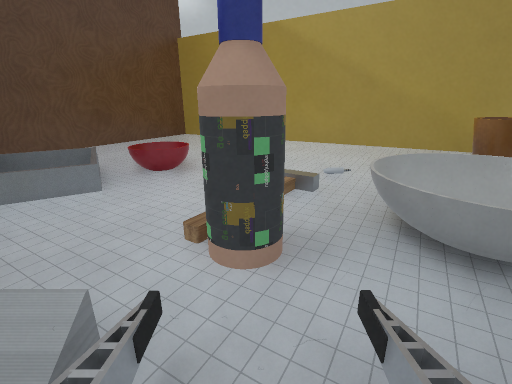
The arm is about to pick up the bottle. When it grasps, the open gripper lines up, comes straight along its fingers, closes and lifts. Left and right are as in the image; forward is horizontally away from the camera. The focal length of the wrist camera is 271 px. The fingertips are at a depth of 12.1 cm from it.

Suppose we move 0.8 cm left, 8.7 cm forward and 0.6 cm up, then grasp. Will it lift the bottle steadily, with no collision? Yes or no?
Yes

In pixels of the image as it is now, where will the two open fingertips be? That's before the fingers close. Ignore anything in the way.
(188, 214) and (306, 213)

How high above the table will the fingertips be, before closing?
3.4 cm
